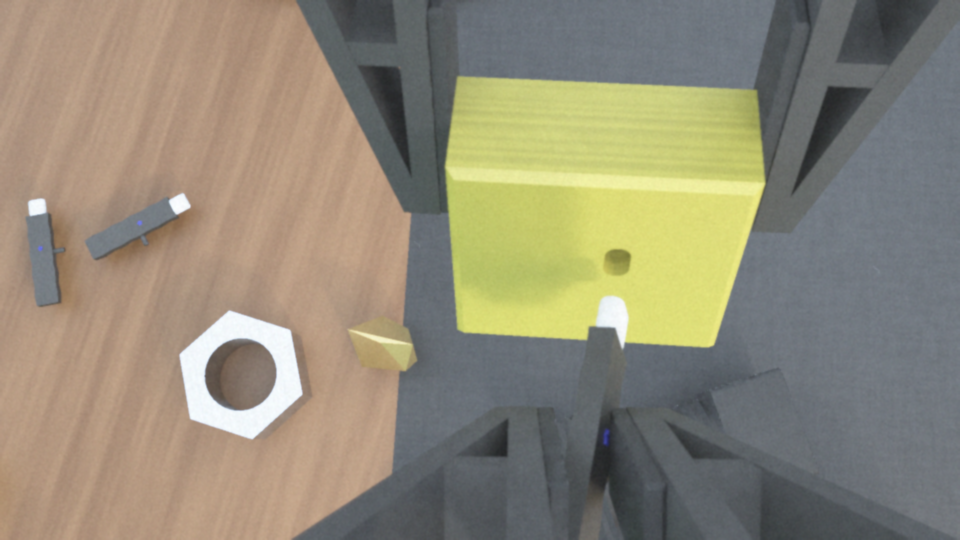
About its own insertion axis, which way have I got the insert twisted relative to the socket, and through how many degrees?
Counterclockwise, through 15 degrees.
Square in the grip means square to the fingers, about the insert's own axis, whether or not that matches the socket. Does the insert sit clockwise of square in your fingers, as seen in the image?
No
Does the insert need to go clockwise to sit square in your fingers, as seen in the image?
Yes
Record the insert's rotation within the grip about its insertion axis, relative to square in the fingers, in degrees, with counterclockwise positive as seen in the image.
+15°
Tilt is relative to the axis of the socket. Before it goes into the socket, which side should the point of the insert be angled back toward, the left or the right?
It should be angled back toward the left.
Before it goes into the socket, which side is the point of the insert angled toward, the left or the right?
It's angled toward the right.
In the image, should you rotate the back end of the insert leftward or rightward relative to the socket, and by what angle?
Rightward, 8°
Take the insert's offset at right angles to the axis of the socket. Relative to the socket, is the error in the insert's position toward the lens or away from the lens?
Away from the lens
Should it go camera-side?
Yes.
